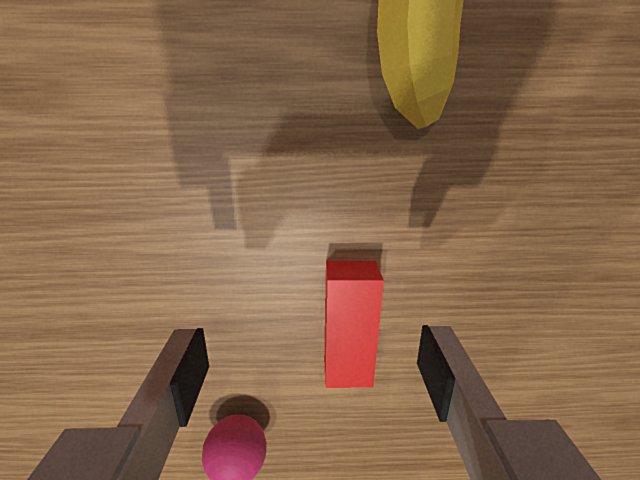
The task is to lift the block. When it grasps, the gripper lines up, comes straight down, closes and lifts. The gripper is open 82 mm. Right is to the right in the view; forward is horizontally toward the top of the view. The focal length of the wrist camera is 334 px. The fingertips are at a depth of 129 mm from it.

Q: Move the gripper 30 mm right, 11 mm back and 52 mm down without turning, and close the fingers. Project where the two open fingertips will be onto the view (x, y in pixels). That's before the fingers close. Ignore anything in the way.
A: (293, 295) and (443, 294)

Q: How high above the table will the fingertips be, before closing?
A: 13 mm

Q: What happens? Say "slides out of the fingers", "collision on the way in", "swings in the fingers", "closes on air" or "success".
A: success

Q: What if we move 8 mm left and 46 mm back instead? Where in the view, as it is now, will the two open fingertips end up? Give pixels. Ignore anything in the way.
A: (203, 431) and (389, 427)

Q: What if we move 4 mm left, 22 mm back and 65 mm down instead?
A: (237, 301) and (376, 300)

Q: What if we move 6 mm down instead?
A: (211, 336) and (414, 334)

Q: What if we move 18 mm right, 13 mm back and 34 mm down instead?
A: (266, 320) and (431, 318)
